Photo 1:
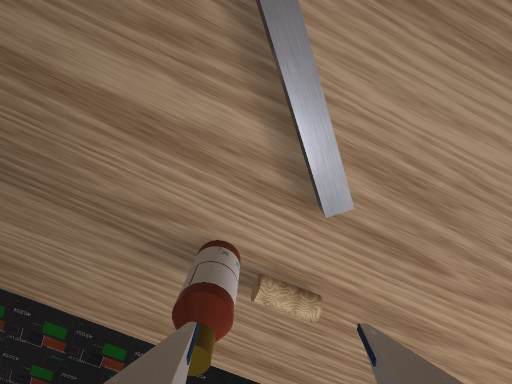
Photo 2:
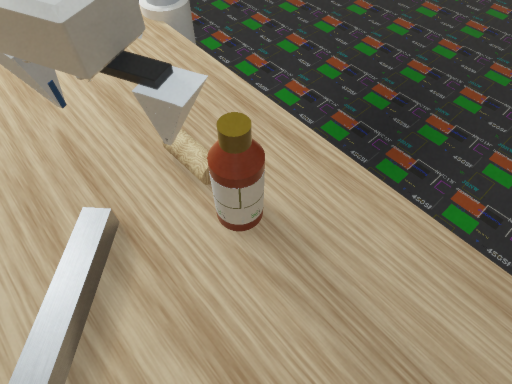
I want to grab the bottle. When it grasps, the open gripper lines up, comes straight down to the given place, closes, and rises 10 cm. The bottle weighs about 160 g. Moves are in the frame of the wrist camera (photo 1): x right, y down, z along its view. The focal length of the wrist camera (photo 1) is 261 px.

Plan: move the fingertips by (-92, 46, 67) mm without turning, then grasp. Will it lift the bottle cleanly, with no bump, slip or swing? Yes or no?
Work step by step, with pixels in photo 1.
Open fingertips: (97, 339) and (202, 340)
Their height above the table: 113 mm
Way in: a finger hits the bottle at (196, 360).
Answer: No

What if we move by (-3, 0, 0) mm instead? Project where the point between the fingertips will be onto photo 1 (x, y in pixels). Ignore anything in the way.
(271, 325)

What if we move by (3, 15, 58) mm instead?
(275, 305)

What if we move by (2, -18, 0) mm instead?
(281, 291)

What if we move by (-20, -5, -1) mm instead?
(237, 317)

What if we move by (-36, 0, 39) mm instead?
(217, 295)

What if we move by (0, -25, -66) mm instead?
(299, 361)
